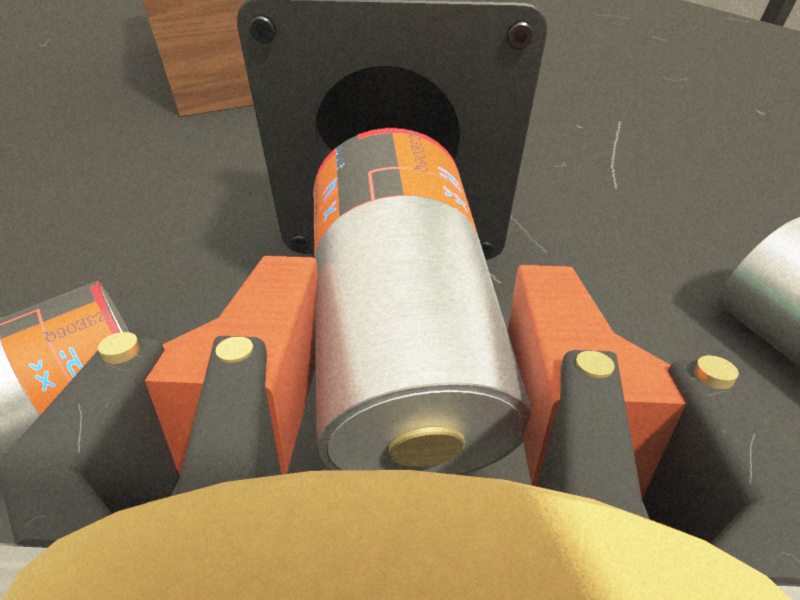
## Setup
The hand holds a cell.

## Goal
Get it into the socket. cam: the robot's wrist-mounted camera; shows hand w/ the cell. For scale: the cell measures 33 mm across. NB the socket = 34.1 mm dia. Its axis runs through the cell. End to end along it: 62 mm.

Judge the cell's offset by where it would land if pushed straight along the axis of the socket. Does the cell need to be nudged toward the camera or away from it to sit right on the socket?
Toward it
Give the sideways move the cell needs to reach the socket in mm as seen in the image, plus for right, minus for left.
-1.5 mm
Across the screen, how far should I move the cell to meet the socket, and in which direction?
1.5 mm to the left
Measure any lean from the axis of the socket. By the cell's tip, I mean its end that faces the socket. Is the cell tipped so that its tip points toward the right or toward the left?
Its tip points toward the left.
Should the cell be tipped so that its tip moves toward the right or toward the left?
Its tip should move toward the right.
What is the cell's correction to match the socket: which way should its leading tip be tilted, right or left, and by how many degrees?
Right, 9 degrees
